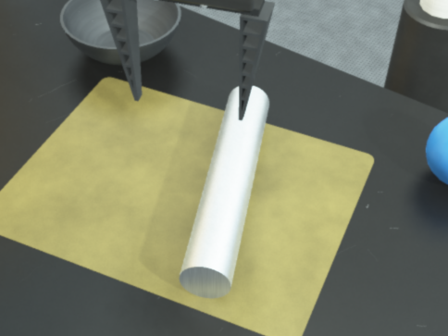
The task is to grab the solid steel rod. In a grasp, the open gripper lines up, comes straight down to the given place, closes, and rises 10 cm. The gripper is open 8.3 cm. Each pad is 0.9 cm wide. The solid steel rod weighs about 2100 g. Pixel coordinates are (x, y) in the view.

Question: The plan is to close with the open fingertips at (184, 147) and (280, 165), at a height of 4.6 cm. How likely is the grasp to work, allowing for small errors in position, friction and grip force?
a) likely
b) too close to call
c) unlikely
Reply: c
